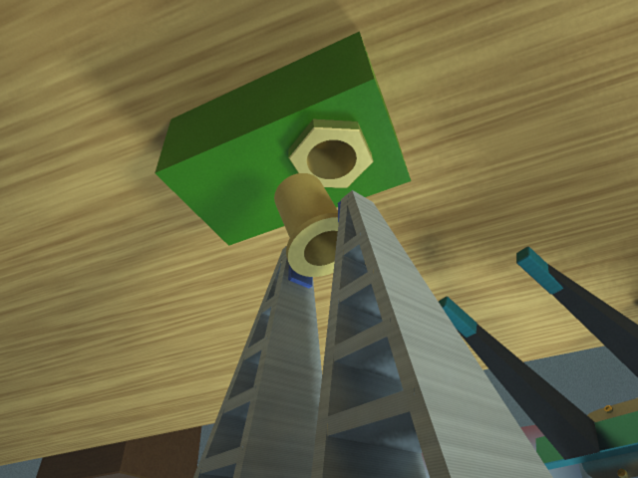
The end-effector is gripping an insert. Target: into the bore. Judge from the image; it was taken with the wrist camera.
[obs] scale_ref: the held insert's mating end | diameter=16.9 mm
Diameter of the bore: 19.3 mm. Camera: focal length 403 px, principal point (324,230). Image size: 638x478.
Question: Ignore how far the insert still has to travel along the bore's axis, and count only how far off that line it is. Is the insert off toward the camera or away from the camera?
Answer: toward the camera
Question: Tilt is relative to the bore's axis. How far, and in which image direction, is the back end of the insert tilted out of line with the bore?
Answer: 15° to the right
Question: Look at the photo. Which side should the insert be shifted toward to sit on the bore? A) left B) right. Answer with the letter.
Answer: B
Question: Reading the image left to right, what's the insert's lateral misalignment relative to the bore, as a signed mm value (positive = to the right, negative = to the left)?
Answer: -12.9 mm
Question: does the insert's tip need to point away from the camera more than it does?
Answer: no
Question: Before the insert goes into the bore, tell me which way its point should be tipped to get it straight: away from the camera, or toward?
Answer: Toward
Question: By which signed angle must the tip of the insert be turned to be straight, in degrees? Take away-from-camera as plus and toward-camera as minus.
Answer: -6°
